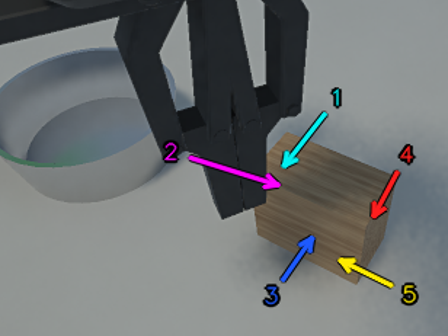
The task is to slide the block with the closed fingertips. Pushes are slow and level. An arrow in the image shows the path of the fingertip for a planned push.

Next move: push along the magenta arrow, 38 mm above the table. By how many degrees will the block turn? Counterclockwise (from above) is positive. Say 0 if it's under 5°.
0

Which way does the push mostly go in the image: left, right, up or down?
right

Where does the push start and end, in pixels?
From (190, 157) to (277, 184)
